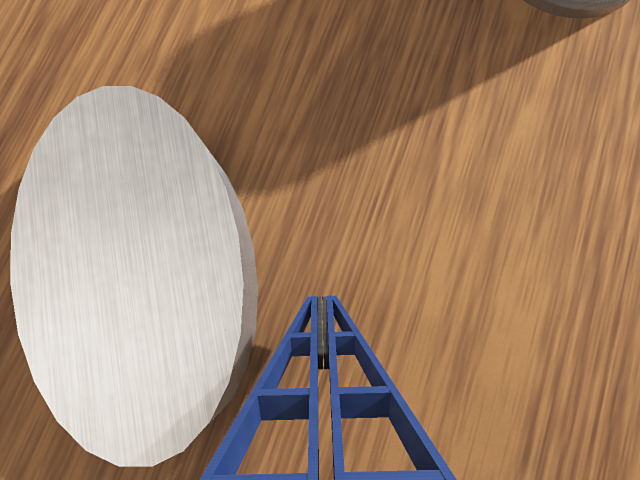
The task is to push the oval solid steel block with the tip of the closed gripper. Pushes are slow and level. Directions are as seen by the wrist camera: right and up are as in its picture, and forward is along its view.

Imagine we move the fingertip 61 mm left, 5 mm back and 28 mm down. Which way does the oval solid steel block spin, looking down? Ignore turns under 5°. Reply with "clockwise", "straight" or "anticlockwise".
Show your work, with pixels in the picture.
The push goes from [322, 303] to [135, 390].
In the picture, it goes mostly left.
The center of mass is at [145, 263]. Projected to the push's height, it's at [136, 261].
The push's line passes below the center of mass.
Pushing left, below the center of mass, turns it clockwise.
Answer: clockwise
